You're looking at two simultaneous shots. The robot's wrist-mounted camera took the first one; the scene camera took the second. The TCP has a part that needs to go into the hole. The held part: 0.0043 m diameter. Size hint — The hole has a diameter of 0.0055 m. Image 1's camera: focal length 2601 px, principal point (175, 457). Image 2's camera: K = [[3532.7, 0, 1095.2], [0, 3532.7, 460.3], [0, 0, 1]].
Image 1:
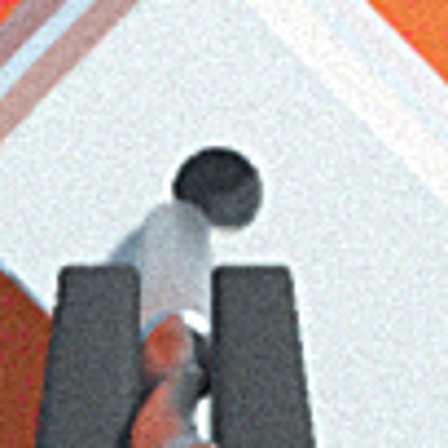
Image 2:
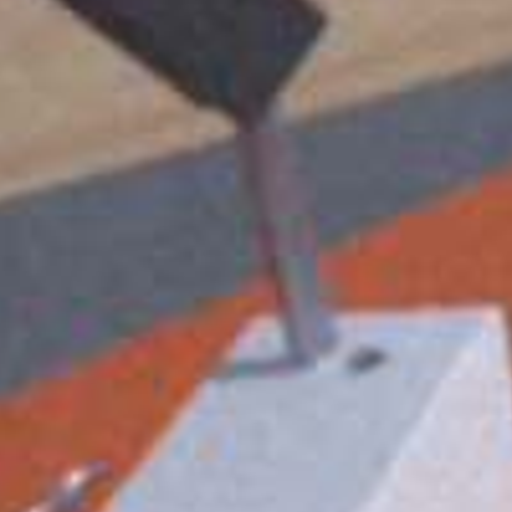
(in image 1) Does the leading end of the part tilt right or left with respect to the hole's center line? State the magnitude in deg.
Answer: 0°
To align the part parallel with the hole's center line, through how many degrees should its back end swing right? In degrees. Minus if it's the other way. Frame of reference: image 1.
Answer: 0
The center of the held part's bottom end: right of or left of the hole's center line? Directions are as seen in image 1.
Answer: Left
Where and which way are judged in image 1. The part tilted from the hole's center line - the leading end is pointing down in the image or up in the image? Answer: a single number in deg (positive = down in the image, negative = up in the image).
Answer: -2
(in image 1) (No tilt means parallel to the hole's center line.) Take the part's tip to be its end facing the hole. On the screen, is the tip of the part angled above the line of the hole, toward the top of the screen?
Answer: Yes
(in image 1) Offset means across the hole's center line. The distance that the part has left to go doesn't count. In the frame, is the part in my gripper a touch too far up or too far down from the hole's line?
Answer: down
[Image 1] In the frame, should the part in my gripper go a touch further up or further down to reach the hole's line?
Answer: up
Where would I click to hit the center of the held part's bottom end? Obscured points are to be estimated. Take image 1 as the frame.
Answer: (175, 233)
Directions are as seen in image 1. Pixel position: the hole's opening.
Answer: (216, 193)
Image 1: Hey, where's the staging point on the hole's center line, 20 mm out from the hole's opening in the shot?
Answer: (221, 267)
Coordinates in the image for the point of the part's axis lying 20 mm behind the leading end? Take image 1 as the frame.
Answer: (175, 329)
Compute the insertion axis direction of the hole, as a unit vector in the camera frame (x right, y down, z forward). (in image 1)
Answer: [0.00, -0.29, 0.96]
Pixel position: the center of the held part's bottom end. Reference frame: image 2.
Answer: (314, 351)
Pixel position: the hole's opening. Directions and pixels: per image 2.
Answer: (354, 361)
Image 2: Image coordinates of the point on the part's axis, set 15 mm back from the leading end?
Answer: (274, 188)
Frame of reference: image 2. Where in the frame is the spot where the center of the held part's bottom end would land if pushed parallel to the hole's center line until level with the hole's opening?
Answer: (316, 363)
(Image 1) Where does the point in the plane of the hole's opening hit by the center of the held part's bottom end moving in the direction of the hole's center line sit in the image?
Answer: (175, 229)
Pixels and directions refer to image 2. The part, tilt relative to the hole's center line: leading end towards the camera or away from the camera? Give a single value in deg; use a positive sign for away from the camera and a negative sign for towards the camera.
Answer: +1
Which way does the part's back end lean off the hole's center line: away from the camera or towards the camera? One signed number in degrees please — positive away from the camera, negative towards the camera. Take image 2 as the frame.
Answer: -1
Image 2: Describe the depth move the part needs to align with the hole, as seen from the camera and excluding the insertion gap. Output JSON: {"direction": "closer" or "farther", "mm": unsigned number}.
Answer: {"direction": "closer", "mm": 1}
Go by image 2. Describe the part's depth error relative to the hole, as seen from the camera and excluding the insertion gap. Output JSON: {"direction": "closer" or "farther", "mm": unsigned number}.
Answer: {"direction": "farther", "mm": 1}
